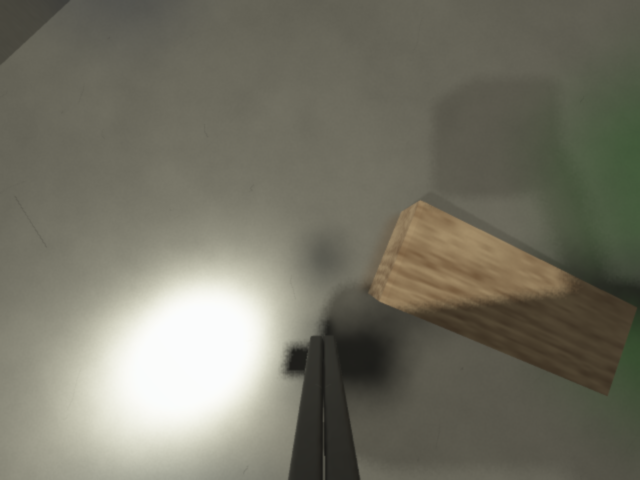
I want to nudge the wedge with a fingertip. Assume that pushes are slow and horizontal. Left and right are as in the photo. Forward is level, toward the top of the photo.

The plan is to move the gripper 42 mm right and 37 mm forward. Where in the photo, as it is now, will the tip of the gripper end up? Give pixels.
(430, 250)

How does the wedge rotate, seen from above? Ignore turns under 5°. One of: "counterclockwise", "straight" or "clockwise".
clockwise
